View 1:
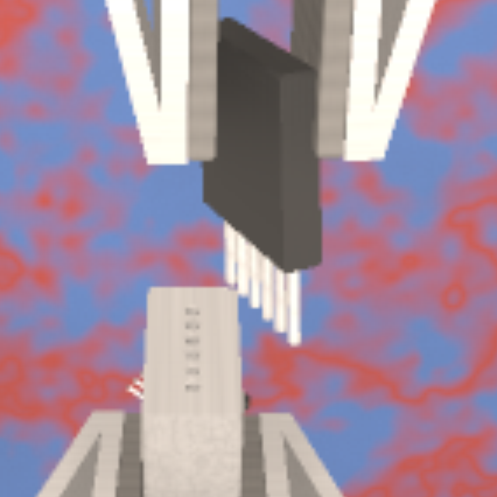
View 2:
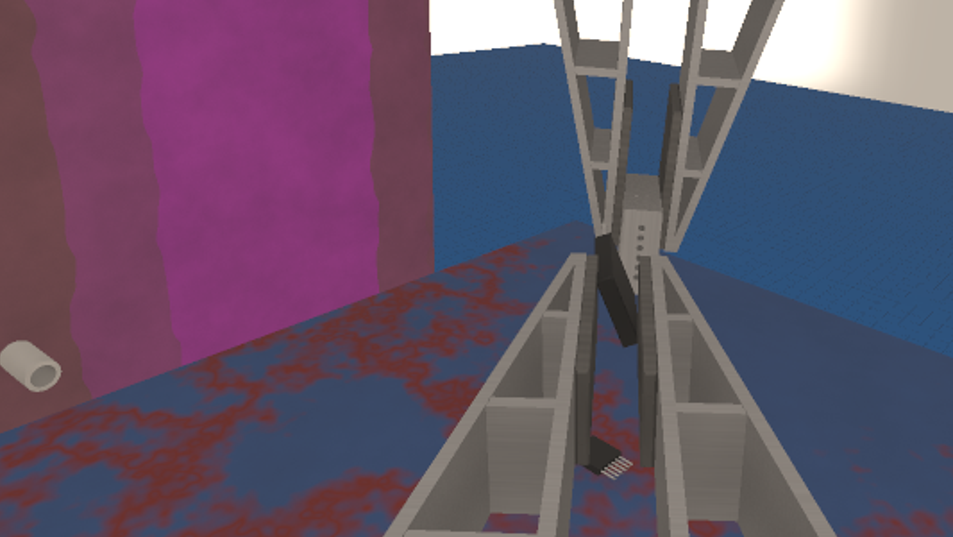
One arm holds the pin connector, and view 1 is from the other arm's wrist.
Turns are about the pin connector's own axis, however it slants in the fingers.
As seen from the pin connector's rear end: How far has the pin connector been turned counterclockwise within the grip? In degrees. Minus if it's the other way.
20
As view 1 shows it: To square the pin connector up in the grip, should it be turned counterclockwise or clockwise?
Clockwise
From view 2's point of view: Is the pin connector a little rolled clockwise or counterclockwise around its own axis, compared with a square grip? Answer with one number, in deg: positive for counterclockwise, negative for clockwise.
20
